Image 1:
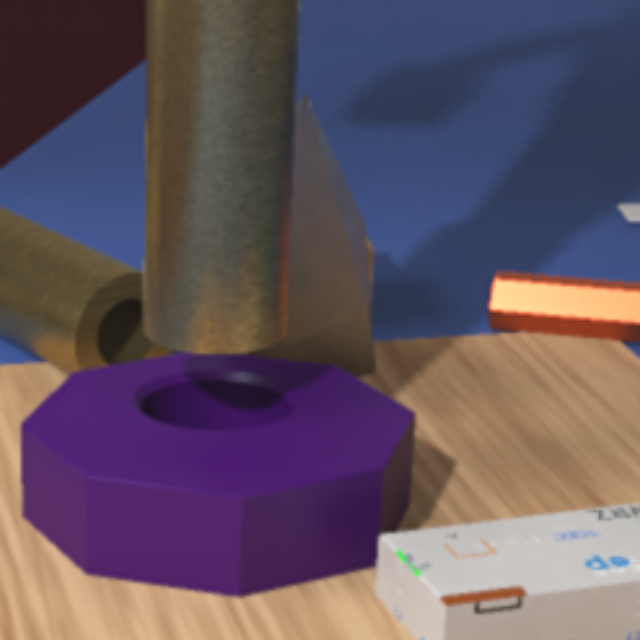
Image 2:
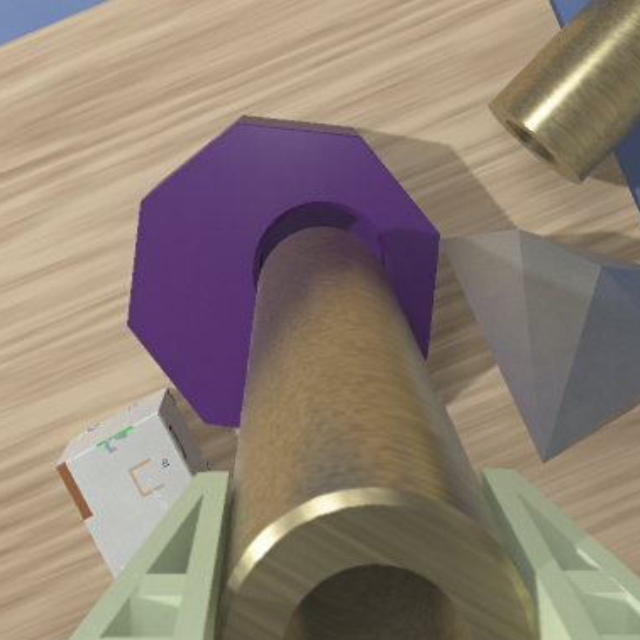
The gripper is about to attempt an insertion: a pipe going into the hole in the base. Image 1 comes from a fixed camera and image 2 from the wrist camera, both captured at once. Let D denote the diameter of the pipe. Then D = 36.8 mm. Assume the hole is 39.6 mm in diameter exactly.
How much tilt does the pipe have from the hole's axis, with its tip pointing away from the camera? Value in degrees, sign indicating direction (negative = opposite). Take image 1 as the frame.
-0.1
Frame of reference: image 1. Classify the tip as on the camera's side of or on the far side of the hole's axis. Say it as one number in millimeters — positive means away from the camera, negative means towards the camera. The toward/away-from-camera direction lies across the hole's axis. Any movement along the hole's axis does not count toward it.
-1
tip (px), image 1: [215, 330]
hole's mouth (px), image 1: [215, 399]
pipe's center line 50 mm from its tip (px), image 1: [219, 136]
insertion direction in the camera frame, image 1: [0.02, 0.89, 0.45]
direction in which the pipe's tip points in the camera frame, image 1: [0.02, 0.89, 0.45]
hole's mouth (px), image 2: [322, 271]
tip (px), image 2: [322, 291]
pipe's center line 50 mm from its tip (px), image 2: [335, 380]
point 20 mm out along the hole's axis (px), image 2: [325, 294]
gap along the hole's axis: 19 mm
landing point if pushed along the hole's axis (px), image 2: [319, 269]
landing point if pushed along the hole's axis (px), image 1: [213, 400]
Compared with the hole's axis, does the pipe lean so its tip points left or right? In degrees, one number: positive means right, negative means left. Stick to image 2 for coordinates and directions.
-0.1
